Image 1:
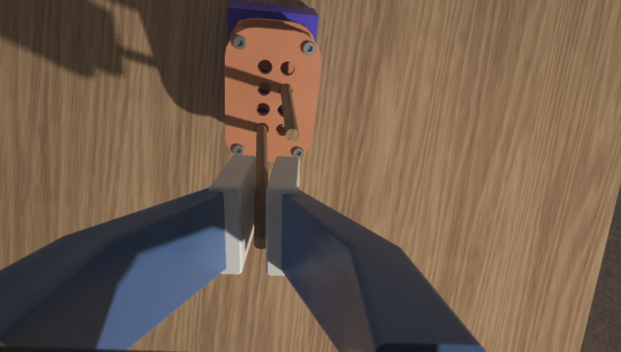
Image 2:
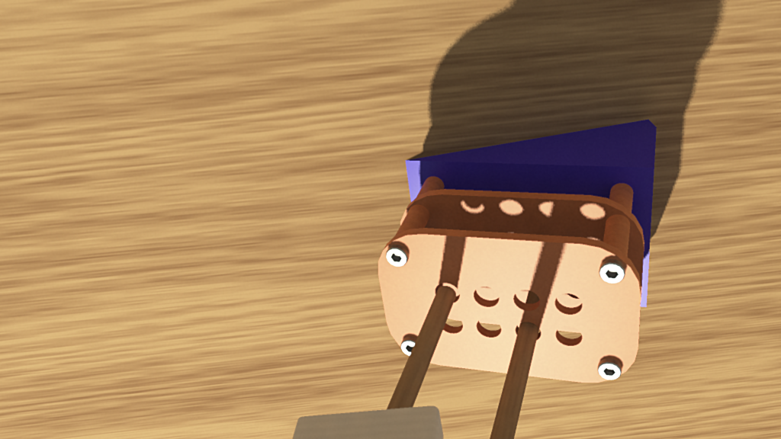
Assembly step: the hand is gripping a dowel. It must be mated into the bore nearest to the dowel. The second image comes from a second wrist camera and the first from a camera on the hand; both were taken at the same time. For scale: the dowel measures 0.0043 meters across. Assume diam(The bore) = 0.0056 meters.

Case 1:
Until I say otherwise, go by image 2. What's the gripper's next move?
It's lined up and straight, so guide it straight in.
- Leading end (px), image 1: (261, 129)
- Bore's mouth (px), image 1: (262, 128)
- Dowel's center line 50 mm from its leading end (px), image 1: (261, 198)
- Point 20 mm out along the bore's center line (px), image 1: (262, 151)
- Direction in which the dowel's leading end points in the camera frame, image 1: [-0.09, -0.53, 0.84]
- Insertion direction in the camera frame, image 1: [-0.09, -0.53, 0.84]
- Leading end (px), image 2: (446, 293)
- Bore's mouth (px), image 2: (447, 293)
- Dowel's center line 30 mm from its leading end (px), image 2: (406, 391)
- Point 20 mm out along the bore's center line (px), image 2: (422, 355)
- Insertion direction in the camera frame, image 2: [0.31, -0.53, 0.79]
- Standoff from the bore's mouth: 0 mm
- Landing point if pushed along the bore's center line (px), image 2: (446, 293)
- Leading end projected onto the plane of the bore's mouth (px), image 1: (261, 129)
